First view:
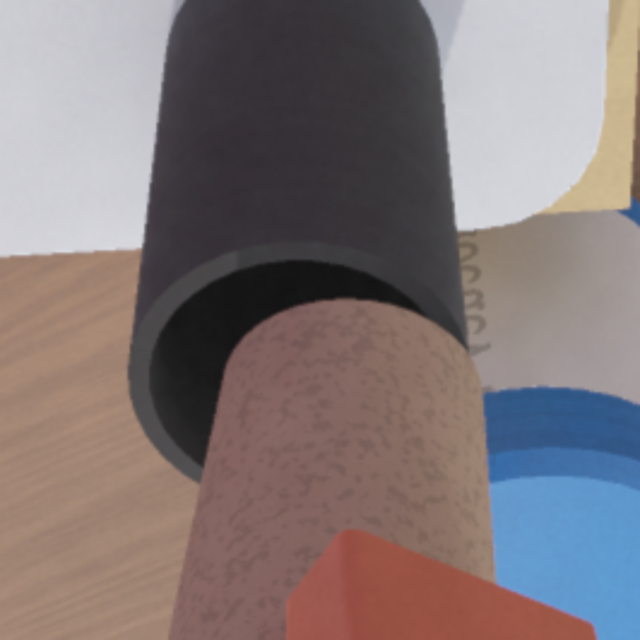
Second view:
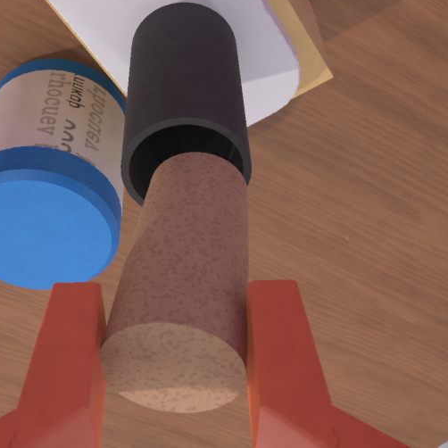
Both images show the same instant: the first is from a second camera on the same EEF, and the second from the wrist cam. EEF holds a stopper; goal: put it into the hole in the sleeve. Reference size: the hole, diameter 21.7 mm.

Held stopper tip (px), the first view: (352, 396)
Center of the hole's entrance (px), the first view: (299, 384)
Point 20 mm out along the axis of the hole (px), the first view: (297, 580)
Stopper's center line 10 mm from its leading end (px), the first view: (344, 501)
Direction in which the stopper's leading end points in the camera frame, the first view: [0.06, -0.75, 0.66]
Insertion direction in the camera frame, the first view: [0.00, -0.67, 0.74]
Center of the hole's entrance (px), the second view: (186, 171)
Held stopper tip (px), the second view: (198, 191)
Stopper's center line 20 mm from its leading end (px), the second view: (187, 267)
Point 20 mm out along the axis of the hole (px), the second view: (187, 246)
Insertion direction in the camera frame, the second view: [0.00, -0.67, 0.74]
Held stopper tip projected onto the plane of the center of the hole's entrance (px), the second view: (198, 183)
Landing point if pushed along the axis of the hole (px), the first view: (351, 377)
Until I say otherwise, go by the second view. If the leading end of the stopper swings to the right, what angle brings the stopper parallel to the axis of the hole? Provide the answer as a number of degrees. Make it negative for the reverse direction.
-7
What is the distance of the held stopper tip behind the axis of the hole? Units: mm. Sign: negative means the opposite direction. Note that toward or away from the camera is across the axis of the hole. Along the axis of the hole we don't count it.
3
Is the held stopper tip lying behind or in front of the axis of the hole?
Behind
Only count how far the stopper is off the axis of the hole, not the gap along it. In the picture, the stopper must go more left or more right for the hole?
More left
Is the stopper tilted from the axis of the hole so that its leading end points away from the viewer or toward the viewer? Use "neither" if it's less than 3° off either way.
neither
